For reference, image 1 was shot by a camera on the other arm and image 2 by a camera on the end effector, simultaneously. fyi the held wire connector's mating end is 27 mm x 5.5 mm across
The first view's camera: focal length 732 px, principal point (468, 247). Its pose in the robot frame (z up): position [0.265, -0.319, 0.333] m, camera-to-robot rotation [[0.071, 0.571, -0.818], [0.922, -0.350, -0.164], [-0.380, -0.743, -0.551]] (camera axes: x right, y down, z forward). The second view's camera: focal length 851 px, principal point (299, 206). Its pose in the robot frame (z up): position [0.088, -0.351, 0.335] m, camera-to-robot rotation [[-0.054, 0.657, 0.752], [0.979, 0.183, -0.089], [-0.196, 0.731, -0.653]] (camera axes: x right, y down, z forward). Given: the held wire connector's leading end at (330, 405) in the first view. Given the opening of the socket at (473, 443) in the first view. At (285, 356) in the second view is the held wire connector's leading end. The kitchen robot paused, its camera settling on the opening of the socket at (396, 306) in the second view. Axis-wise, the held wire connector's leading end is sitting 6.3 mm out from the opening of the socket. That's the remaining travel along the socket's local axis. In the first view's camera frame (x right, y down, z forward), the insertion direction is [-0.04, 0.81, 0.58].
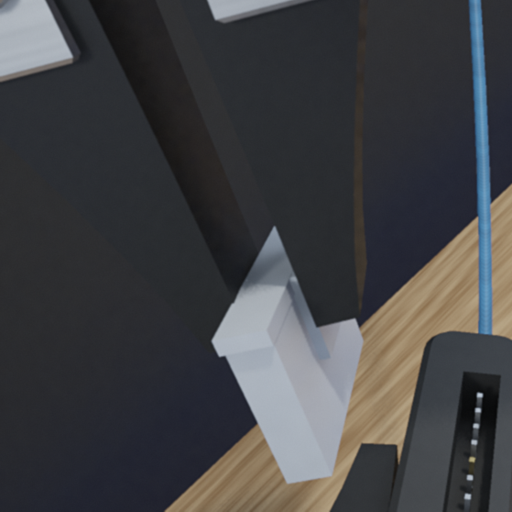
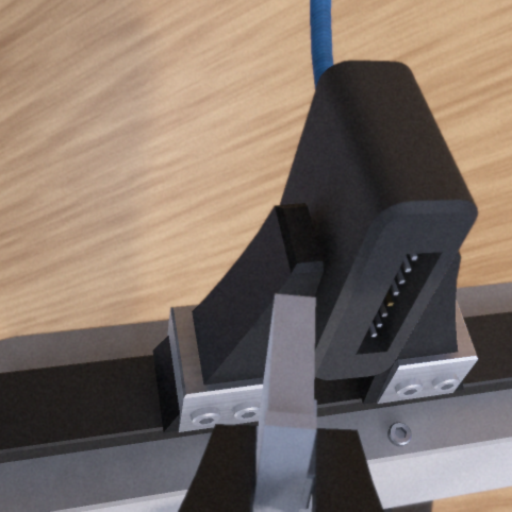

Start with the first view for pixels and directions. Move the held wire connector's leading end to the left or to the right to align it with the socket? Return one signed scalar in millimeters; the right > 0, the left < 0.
19.3

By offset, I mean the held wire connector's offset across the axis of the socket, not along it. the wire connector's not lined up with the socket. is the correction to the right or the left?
to the right

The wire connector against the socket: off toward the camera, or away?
away

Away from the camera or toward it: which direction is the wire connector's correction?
Toward the camera.

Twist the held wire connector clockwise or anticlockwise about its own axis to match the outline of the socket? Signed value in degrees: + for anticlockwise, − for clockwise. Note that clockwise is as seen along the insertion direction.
-6

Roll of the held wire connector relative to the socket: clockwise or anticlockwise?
anticlockwise

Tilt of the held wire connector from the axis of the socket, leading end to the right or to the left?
right

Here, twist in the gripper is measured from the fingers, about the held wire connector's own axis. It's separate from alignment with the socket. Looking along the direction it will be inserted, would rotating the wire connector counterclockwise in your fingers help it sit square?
Yes

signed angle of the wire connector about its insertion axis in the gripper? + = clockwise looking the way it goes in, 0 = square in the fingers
+4°

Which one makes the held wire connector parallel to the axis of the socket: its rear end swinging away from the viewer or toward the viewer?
toward

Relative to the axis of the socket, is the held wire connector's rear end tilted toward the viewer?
no

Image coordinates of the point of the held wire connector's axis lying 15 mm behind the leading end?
(292, 313)

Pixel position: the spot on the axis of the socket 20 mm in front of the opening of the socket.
(481, 336)

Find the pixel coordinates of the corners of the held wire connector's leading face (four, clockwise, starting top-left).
(328, 349), (363, 342), (332, 477), (288, 485)

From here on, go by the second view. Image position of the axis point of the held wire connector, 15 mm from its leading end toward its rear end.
(281, 445)

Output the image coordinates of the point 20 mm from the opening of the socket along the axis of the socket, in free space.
(438, 422)

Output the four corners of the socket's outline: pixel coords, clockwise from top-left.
(406, 253), (442, 251), (387, 351), (355, 354)

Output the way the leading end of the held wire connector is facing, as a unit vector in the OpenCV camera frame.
[0.03, -0.66, 0.75]

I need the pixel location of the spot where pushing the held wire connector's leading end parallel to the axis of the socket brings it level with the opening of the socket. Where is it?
(276, 320)

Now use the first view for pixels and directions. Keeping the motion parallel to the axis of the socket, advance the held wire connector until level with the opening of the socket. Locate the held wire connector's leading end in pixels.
(333, 436)
